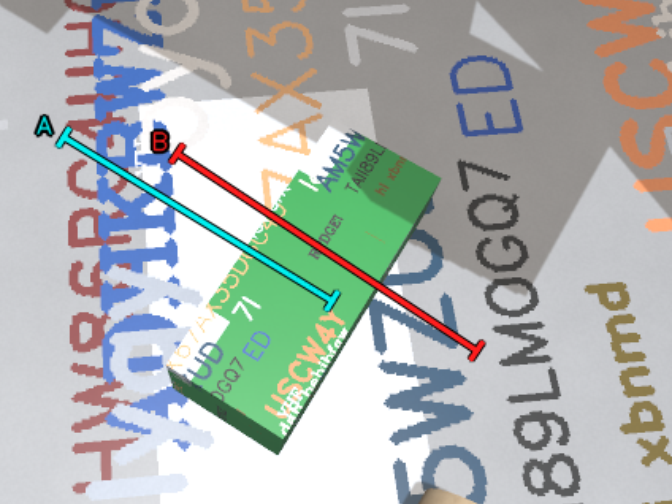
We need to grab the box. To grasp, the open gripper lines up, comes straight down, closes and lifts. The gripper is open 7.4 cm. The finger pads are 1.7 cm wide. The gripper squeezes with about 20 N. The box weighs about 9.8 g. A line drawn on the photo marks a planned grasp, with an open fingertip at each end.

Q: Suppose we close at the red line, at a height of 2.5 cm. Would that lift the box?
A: No.
